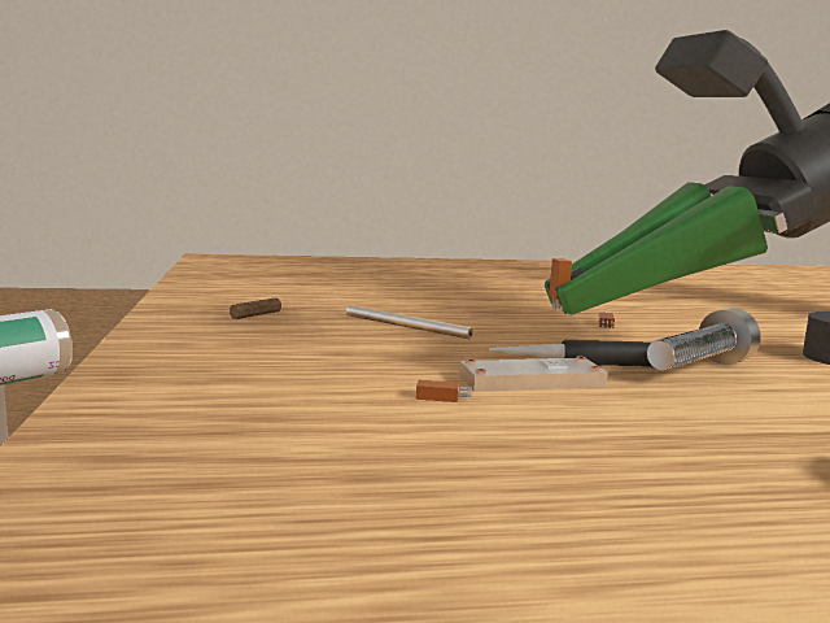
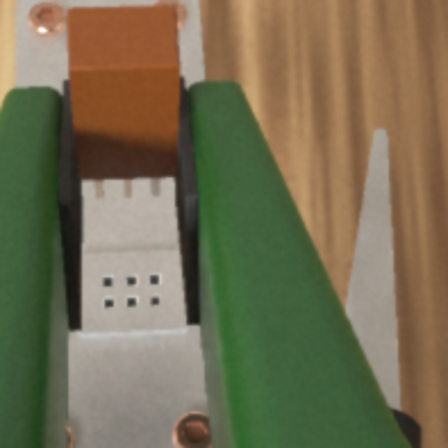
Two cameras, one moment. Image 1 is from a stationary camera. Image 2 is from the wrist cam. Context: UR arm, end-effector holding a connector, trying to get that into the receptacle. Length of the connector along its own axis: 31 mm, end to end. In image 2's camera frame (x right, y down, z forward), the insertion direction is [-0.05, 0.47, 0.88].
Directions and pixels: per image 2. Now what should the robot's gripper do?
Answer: It's lined up and straight, so push it straight in.
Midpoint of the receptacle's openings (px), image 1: (553, 362)
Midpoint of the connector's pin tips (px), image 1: (557, 309)
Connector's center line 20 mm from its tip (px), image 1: (560, 277)
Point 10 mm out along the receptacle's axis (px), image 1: (554, 346)
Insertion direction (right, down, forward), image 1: [-0.04, 0.98, 0.22]
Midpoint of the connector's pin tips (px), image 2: (127, 181)
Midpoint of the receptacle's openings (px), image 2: (131, 290)
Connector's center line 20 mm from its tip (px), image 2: (124, 94)
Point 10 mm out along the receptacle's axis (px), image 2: (130, 262)
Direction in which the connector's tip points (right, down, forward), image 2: [-0.06, 0.47, 0.88]
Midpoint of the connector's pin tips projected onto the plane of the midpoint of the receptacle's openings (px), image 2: (132, 290)
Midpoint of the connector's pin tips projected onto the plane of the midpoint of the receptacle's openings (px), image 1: (553, 362)
